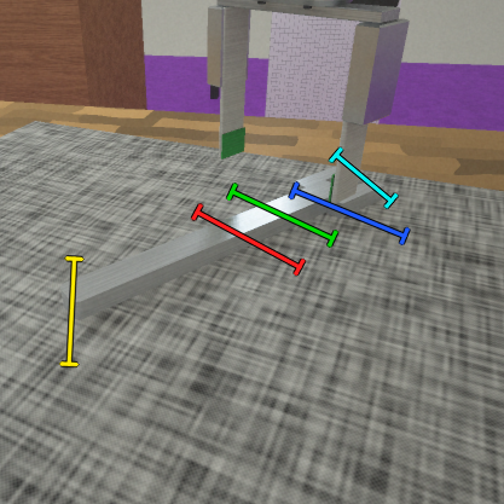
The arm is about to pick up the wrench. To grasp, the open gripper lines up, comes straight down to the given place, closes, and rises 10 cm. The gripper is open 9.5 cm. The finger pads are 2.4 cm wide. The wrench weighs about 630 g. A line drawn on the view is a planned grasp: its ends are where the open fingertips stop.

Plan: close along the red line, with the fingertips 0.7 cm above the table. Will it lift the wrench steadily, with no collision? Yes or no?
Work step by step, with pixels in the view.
Open fingertips: [197, 212] and [299, 267]
Way in: clear.
The fingers overlap it by 0.6 cm from their tips.
Width at the pads: 2.1 cm
Once gripped, the pads press on it head-on.
Weight: about 630 g
Center of mass: [250, 227], 1.3 cm horizontally from the middle of where it's gripped
The pads can hold that.
Answer: Yes
